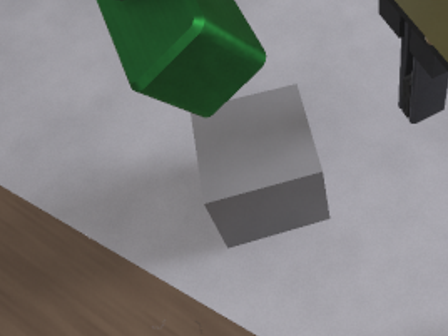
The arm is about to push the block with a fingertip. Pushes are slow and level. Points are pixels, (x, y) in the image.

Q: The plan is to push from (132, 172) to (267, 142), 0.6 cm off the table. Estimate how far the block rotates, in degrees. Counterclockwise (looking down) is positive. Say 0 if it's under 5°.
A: -46
